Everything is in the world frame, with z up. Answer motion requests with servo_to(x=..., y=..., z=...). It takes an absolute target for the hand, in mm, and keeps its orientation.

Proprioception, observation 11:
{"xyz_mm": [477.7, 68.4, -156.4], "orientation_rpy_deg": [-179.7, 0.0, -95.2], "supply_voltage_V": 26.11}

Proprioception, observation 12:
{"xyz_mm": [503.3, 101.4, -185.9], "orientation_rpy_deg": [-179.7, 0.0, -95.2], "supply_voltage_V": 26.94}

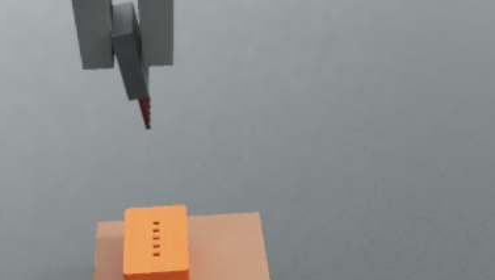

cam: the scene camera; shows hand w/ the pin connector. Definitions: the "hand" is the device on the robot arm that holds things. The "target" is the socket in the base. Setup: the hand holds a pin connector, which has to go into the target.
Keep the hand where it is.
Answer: servo_to(x=503.3, y=101.4, z=-185.9)

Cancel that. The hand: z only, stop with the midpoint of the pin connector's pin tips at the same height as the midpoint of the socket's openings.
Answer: servo_to(x=503.3, y=101.4, z=-219.4)

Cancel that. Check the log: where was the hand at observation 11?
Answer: [477.7, 68.4, -156.4]
